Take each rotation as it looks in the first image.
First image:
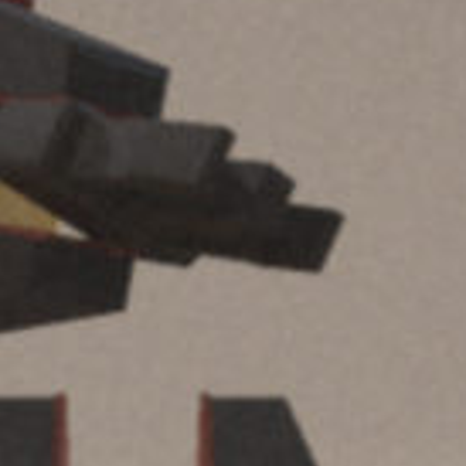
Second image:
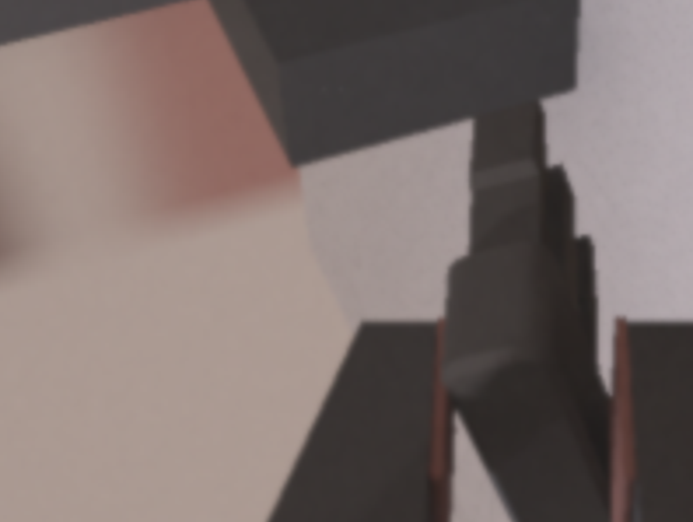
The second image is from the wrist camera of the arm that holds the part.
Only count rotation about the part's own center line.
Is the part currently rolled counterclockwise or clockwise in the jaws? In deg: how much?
17° clockwise
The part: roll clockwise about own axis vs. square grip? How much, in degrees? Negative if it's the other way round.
17
